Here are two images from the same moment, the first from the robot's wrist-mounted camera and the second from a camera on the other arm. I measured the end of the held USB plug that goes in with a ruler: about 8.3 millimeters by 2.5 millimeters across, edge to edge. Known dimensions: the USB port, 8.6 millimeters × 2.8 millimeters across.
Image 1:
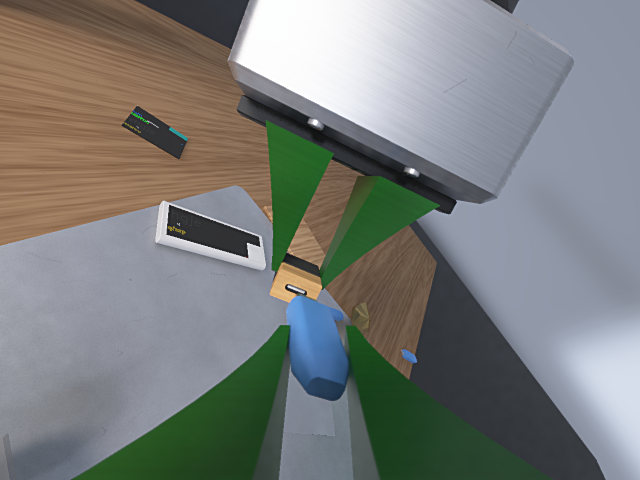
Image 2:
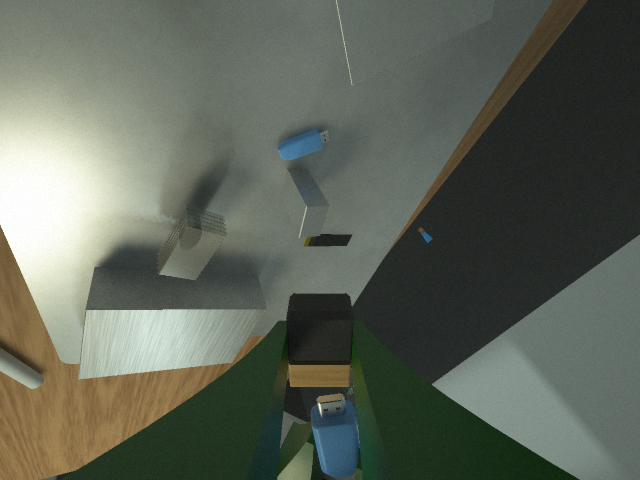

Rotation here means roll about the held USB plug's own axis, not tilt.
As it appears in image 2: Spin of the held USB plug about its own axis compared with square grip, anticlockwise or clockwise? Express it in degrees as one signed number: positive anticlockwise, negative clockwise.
27

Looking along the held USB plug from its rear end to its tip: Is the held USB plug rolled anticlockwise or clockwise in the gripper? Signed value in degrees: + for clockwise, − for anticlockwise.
27

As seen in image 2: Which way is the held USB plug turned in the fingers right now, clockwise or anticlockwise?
Anticlockwise
